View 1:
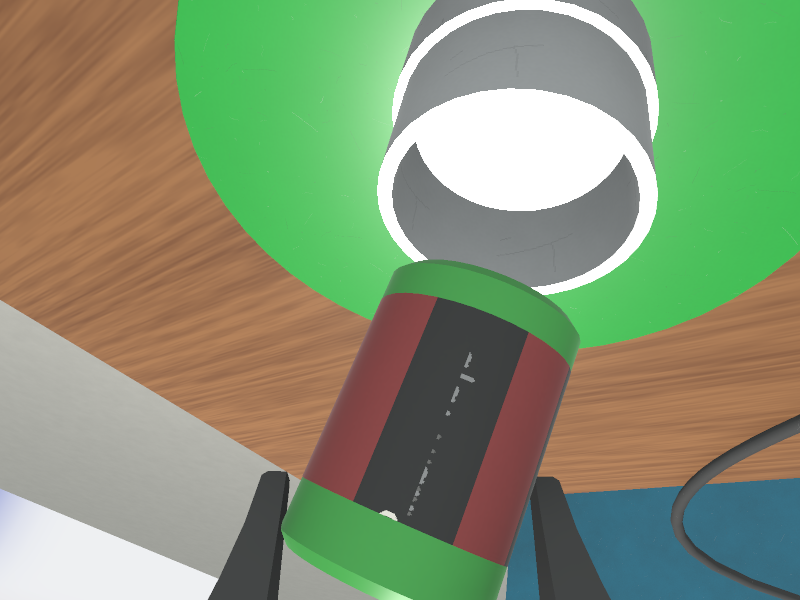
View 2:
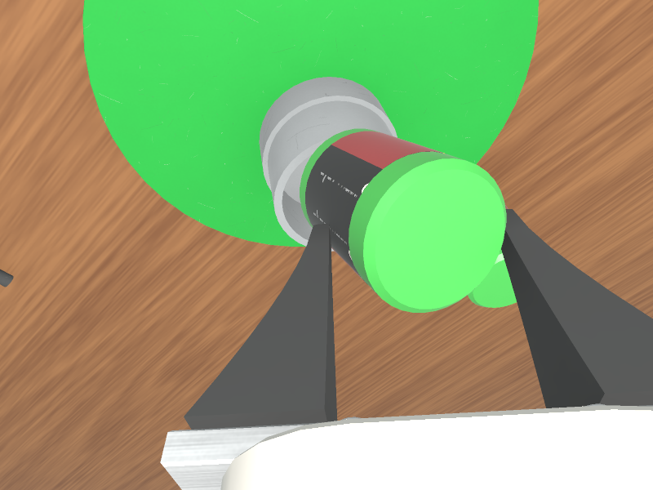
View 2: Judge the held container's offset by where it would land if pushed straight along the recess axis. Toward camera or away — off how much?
13 mm toward the camera.

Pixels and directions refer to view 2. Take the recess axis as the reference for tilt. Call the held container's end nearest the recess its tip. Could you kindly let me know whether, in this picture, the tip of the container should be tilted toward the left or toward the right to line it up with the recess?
The tip should be tilted toward the right.

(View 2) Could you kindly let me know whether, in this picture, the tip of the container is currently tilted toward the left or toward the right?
The tip is tilted toward the left.

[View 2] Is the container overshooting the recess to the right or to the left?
right

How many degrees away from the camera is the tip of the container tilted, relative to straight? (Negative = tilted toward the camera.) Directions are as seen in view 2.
16°
